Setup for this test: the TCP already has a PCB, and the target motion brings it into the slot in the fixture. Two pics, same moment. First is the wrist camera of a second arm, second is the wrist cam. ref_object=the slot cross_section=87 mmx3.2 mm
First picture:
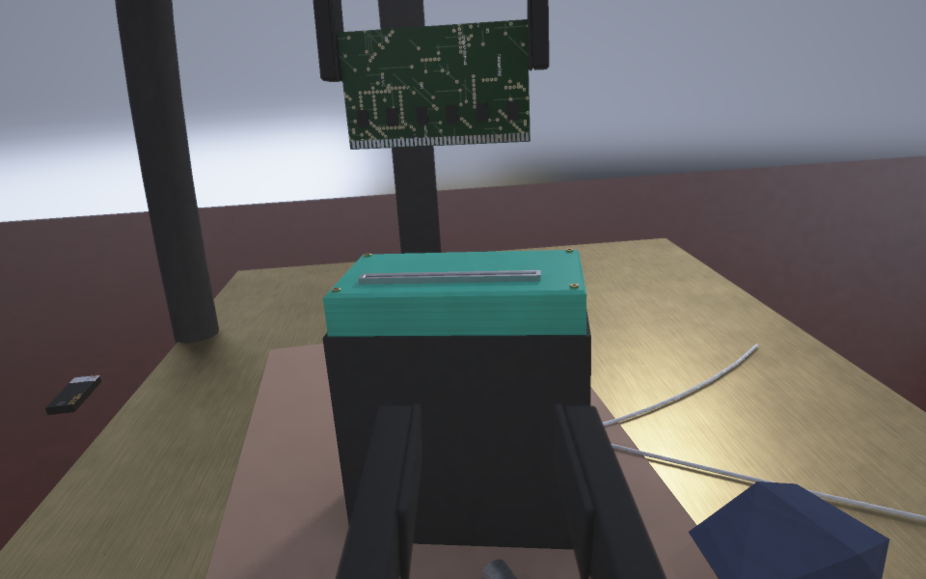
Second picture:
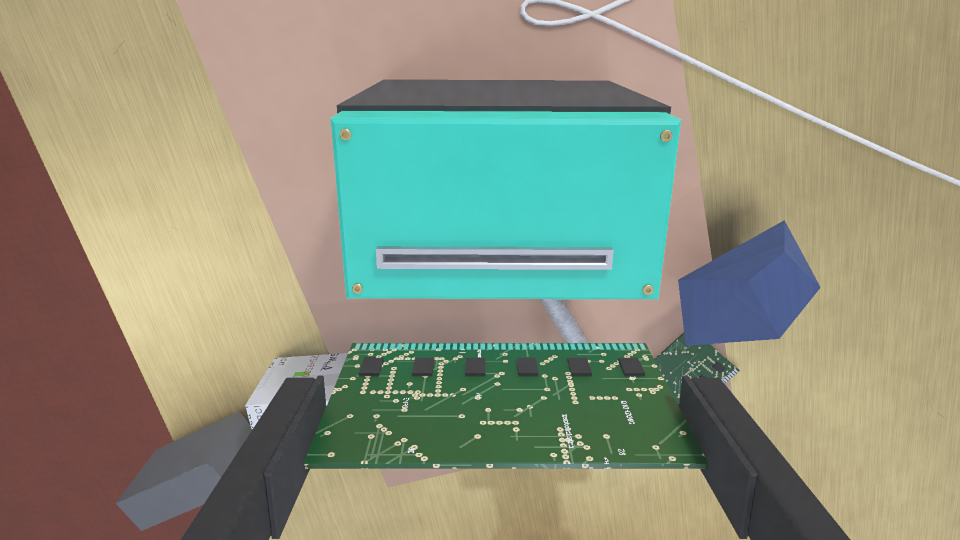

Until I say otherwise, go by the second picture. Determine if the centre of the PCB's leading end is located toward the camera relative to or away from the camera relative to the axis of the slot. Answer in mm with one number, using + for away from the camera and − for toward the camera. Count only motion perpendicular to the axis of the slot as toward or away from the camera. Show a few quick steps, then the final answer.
The second picture: leading end at (498, 345), slot at (494, 259)
The first picture: leading end at (438, 145), slot at (448, 274)
Let g be the gap along the axis, d the offset away from the second picture's camera, and s the offset to the right in the second picture
s ≈ -0.3 mm
In the second picture it looks 25.0 mm out along the axis: 0.36 g + 0.93 d = 25.0
In the first picture it looks 60.6 mm out along the axis: 0.95 g - 0.3 d - 0.03 s = 60.6
Solving: g = 64.4 mm, d = 2.0 mm
Answer: +2.0
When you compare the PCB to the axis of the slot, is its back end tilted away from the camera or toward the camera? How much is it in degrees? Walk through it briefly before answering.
If it were straight, the PCB would be seen about 29° from end-on
It's seen about 29° from end-on
Its back end leans 29 - 29 = 0°
Answer: 0 degrees
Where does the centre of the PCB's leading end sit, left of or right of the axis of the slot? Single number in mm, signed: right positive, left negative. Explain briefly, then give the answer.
Leading end at (498, 345), slot at (494, 259)
Gap along the axis ≈ 64.2 mm
Pushed straight in, it lands at (494, 264)
Its miss has a component of 0.7 px left
Scale that way ≈ 2.56 px/mm
Offset = 0.7 / 2.56 = 0.3 mm
Answer: -0.3
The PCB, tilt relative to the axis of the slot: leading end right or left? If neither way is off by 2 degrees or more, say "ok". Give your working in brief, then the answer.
Leading end at (498, 345)
50 mm back along its center line: (505, 459)
If it were straight, that would be at (505, 459)
The difference has a component of 0.0 px left
At about 4.66 px/mm, that's 0.0 / 4.66 = 0.0 mm
Its back end leans asin(0.0 / 50) = 0° that way
Answer: ok
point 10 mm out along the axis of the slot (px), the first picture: (447, 255)
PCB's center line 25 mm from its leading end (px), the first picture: (435, 89)
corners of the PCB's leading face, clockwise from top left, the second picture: (359, 342), (638, 342), (637, 347), (359, 347)
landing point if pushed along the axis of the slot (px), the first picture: (447, 275)
